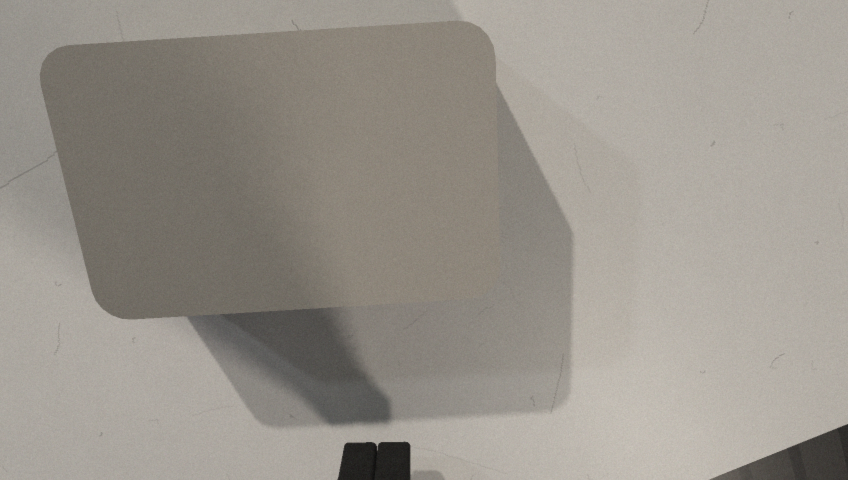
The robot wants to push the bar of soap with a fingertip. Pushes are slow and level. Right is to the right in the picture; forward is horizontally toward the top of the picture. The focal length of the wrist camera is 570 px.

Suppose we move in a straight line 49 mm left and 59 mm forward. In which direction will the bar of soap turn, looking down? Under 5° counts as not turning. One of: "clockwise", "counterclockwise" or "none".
clockwise

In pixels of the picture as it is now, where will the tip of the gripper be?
(133, 216)

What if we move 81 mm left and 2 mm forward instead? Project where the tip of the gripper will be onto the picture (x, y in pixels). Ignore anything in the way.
(34, 450)
